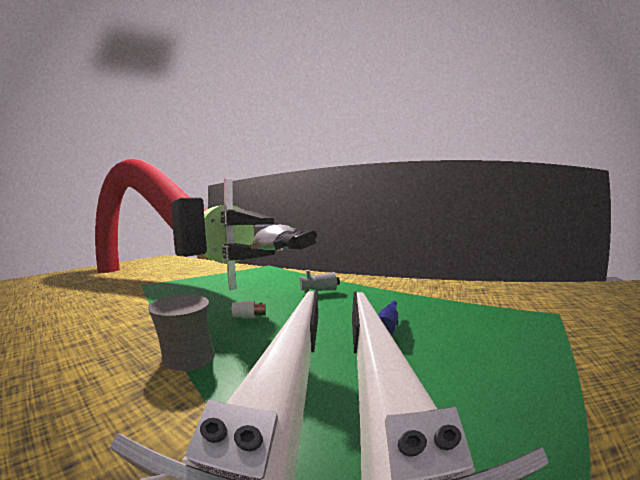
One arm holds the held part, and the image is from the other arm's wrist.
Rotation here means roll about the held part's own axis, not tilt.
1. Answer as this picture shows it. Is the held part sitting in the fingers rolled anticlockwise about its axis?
yes
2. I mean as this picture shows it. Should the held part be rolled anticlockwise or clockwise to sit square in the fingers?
clockwise
